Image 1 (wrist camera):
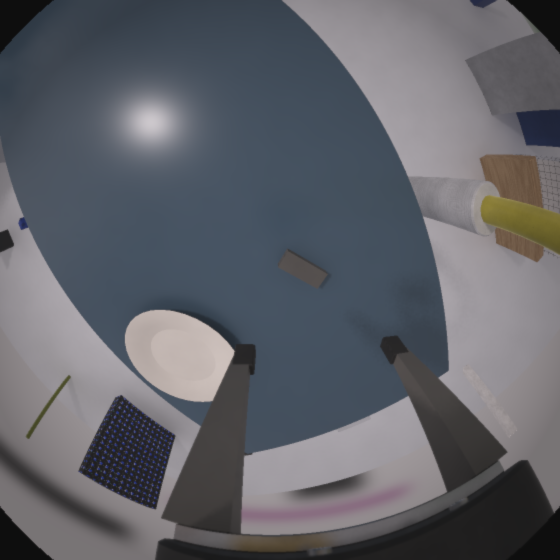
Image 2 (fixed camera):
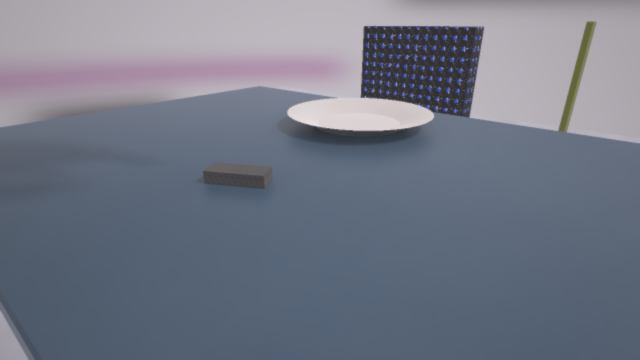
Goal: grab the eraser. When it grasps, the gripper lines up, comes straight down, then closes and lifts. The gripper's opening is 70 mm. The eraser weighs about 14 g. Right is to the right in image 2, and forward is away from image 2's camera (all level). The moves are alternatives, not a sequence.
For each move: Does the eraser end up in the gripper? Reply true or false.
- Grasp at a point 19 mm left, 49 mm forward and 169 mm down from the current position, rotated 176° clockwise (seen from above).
false
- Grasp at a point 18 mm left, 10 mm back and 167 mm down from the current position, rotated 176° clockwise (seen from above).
false
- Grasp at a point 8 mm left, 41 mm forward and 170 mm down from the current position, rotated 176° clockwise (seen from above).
false
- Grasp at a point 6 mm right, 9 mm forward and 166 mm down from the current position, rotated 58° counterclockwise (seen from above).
true
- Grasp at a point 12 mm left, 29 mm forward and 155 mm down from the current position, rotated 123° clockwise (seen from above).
false
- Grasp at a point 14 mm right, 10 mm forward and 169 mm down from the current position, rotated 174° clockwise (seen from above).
false
